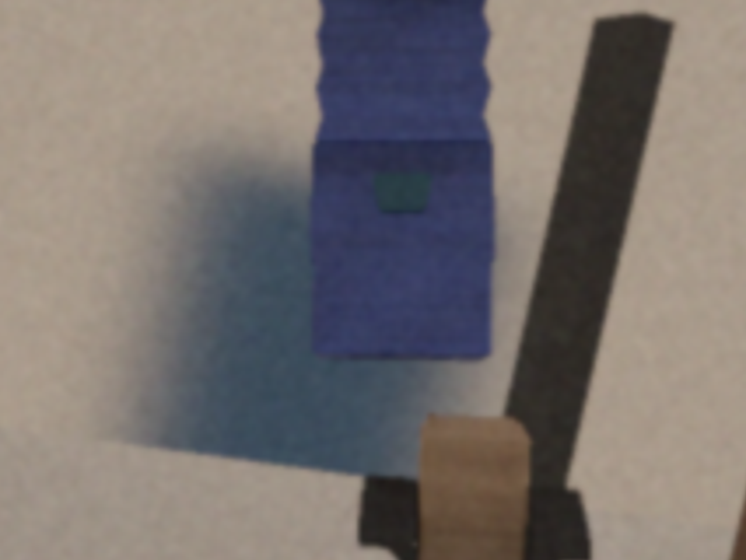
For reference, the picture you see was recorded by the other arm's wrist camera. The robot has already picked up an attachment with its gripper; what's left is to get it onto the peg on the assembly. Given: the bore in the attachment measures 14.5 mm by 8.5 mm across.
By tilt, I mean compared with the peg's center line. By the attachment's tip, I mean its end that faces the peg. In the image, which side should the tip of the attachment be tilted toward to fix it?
Left

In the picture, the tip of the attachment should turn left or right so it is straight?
left

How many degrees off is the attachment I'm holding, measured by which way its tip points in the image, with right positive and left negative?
2.1°

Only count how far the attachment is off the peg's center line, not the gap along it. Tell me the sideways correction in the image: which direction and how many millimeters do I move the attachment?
Right, 10.4 mm

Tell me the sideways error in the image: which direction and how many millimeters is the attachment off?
Left, 10.4 mm

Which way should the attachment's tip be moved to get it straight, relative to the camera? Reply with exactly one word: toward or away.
away
